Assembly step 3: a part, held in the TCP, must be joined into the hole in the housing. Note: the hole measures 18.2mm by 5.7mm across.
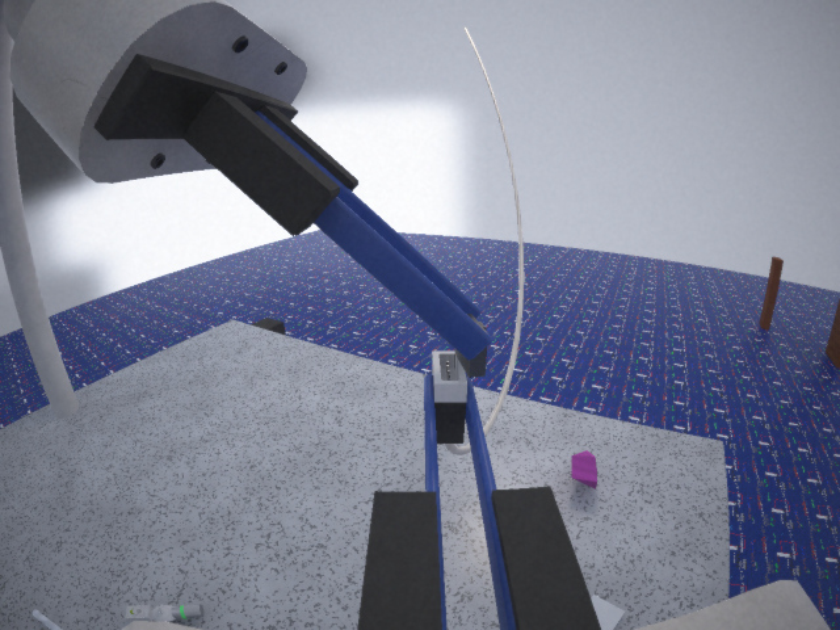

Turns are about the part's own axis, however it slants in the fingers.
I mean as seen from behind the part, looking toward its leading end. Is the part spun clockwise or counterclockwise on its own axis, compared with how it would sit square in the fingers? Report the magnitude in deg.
10° counterclockwise
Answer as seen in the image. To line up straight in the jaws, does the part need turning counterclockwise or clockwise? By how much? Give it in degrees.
10° clockwise
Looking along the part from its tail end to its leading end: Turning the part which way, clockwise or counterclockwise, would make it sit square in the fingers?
Clockwise
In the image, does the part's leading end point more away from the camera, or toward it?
Away
